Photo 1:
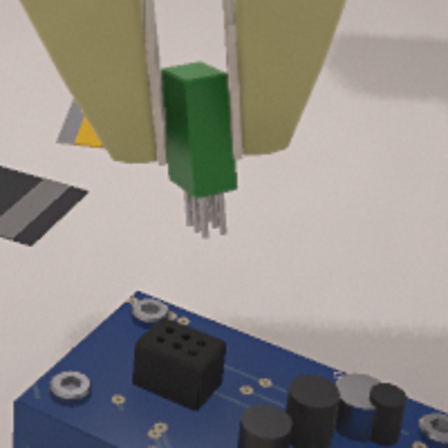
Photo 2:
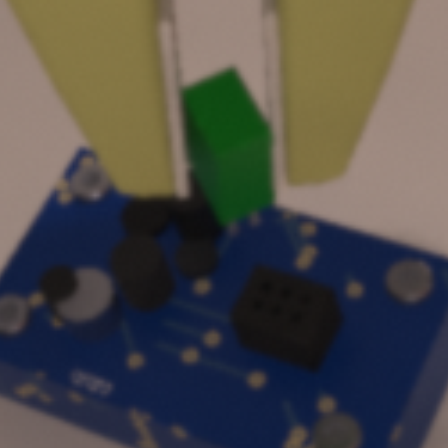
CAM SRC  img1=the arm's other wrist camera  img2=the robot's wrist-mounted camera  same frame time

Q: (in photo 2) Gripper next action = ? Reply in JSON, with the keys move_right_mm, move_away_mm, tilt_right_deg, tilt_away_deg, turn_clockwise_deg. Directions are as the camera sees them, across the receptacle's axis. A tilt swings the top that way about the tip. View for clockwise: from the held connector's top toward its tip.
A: {"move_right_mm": 1.5, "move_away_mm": -1.4, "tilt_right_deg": -7, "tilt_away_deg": 12, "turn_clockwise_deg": -38}
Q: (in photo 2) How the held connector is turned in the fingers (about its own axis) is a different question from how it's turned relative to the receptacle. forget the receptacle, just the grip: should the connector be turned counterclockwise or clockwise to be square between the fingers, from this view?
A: clockwise
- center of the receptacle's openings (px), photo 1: (181, 341)
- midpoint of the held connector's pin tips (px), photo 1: (206, 229)
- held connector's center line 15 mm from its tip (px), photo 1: (197, 119)
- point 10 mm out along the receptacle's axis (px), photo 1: (187, 279)
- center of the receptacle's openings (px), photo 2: (281, 301)
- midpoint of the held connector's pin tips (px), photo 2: (233, 207)
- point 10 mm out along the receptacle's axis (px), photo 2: (264, 255)
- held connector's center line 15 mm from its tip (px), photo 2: (228, 142)
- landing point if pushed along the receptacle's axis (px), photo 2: (265, 296)
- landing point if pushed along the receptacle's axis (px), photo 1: (194, 346)
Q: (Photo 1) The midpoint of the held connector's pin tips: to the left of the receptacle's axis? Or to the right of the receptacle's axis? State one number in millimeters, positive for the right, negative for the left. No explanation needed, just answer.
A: 1.9
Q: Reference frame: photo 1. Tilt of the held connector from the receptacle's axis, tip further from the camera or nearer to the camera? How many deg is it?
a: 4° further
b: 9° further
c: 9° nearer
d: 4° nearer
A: c
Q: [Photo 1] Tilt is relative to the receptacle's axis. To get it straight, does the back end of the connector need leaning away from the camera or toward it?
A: Toward the camera
